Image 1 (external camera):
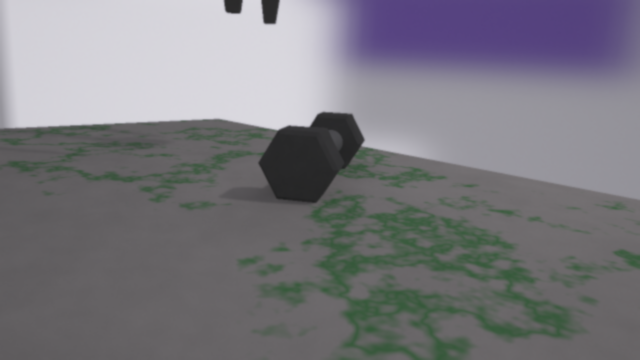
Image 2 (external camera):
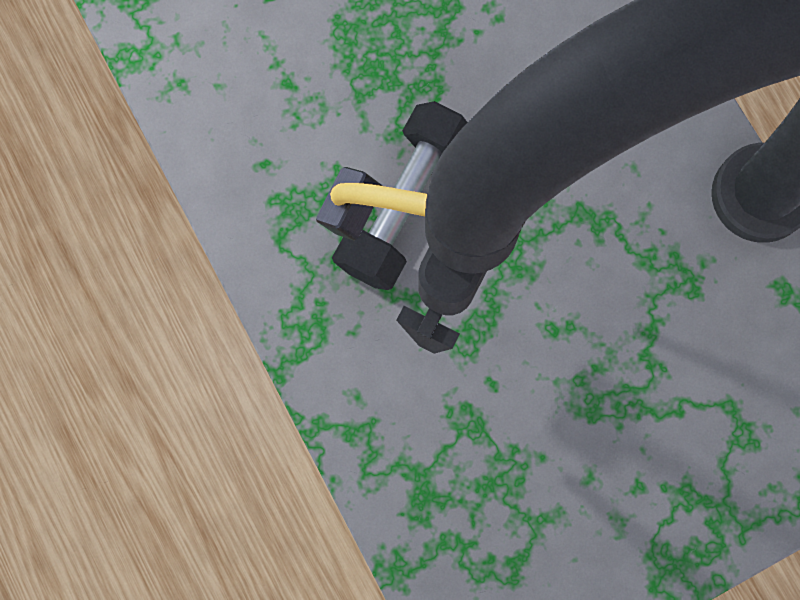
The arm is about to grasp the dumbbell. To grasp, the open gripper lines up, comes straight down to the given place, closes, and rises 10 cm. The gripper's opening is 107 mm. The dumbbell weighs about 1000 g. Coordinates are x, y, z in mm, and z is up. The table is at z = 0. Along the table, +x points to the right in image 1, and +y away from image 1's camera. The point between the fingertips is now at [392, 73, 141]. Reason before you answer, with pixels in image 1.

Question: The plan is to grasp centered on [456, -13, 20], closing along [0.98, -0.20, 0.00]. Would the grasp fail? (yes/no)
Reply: Open fingertips: [253, 151] and [370, 161]
Their height above the table: 20 mm
Way in: clear.
The fingers overlap it by 19 mm from their tips.
Width at the pads: 23 mm
Once gripped, the pads press on it head-on.
Weight: about 1000 g
Center of mass: [320, 149], 2 mm horizontally from the middle of where it's gripped
The pads can hold that.
Answer: no
